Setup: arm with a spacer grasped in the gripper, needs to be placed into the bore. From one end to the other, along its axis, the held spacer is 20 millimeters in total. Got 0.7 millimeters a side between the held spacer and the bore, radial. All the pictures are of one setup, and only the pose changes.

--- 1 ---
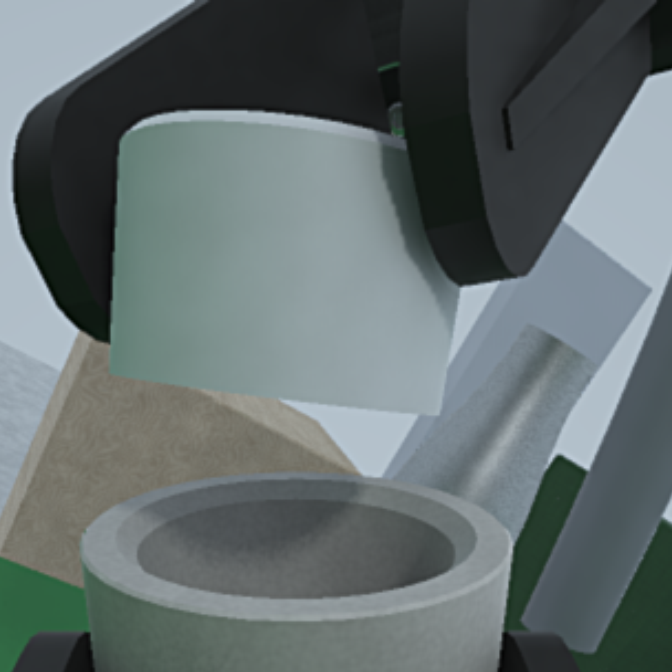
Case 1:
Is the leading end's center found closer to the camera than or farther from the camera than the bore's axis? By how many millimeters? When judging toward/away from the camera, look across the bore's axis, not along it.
farther, 0.8 mm
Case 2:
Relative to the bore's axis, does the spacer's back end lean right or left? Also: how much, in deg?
right, 7°
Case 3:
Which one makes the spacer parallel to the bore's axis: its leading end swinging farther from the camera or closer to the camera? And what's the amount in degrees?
farther, 9°
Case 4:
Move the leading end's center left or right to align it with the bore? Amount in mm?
right, 2.0 mm
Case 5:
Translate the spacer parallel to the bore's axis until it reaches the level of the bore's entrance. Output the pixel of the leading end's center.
(277, 525)

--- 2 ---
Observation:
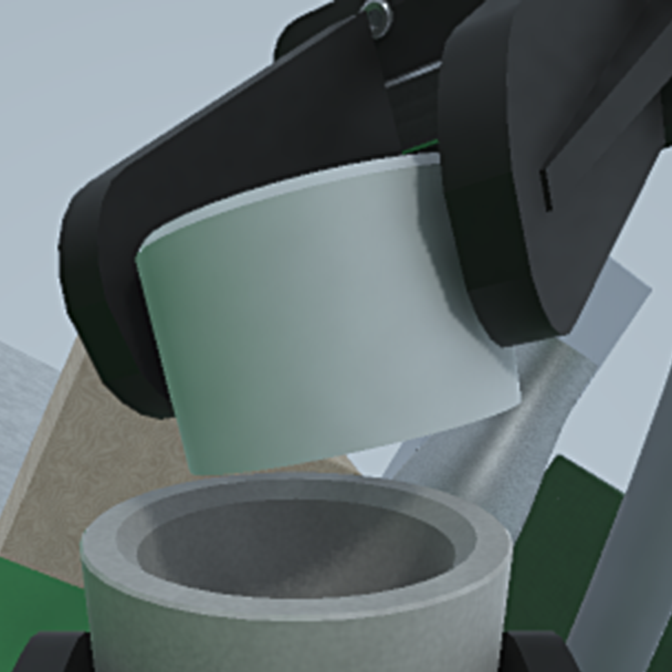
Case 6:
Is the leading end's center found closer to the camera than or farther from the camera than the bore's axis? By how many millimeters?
closer, 2.0 mm
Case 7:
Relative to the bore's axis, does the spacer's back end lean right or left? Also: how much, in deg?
left, 12°
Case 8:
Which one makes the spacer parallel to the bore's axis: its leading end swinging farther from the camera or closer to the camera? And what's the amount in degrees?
farther, 8°
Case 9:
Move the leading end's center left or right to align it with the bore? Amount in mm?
left, 5.5 mm
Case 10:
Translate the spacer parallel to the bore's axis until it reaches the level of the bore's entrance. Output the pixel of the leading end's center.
(348, 534)

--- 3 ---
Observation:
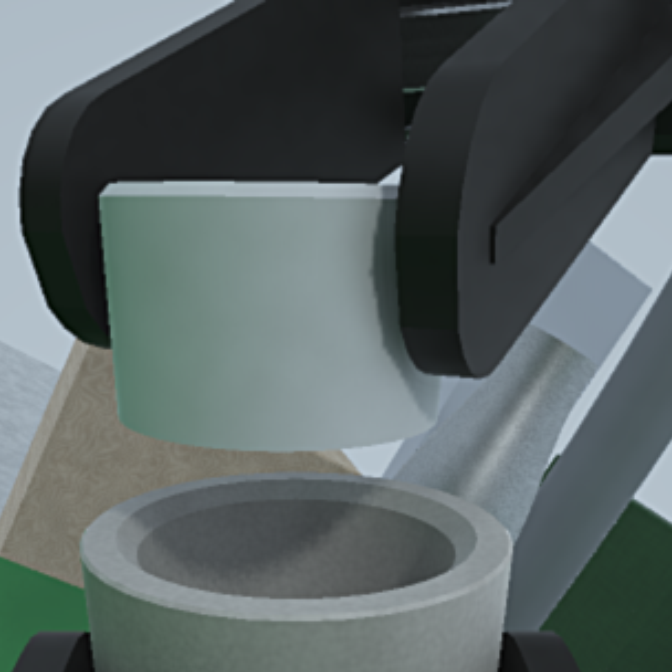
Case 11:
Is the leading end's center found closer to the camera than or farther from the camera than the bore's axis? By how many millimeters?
farther, 3.1 mm
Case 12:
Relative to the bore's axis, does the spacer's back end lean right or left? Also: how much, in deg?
right, 1°
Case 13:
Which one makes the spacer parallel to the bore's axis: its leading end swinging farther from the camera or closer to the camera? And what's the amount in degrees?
0°
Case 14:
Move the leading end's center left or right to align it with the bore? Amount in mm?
right, 1.8 mm
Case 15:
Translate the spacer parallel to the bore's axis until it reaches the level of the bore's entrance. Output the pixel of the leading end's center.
(279, 518)
